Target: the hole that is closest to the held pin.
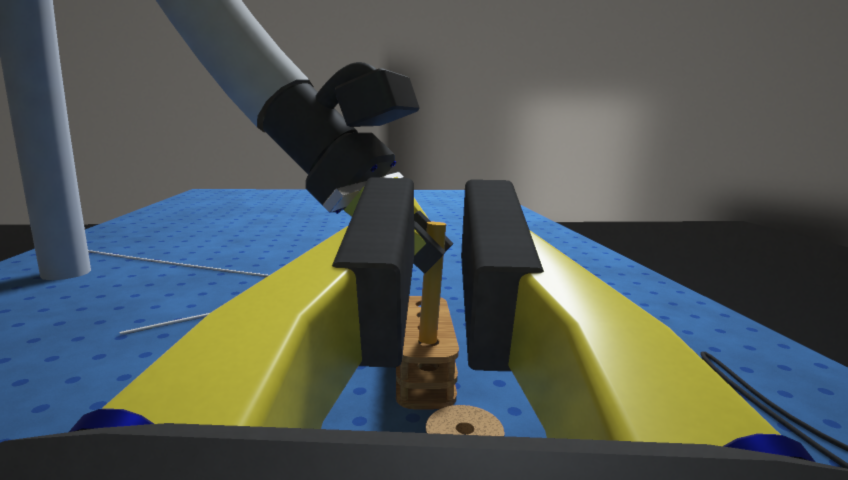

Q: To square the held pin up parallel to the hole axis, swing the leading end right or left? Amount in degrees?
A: Right, 2.7 deg
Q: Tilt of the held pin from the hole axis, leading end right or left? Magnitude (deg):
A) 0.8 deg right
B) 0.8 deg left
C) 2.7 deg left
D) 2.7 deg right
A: C
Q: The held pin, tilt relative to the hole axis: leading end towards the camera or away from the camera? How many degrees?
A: Towards, 3.1 deg
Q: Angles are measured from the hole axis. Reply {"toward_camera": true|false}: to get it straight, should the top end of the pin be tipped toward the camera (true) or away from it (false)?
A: {"toward_camera": true}
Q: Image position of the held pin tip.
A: (427, 340)
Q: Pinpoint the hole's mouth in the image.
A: (428, 341)
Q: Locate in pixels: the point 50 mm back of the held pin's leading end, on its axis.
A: (433, 267)
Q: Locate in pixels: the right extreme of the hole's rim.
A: (439, 341)
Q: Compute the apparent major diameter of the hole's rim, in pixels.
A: 21 px
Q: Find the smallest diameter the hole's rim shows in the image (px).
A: 9 px
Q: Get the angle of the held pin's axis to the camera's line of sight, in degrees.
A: 66.6 deg
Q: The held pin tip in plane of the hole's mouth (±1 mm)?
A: Yes
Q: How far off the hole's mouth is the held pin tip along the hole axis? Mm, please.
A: 0.6 mm
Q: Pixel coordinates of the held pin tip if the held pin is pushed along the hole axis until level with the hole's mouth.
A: (427, 340)
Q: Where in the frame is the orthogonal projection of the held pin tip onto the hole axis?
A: (429, 340)
